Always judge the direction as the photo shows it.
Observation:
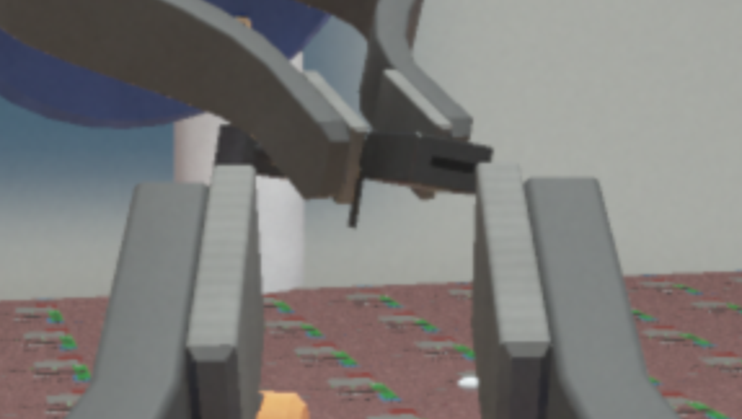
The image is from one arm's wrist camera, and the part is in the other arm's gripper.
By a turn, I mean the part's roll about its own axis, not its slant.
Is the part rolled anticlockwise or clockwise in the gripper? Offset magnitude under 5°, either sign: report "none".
clockwise
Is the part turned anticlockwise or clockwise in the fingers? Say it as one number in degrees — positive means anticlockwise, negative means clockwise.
-11.2
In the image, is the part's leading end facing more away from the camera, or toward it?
toward
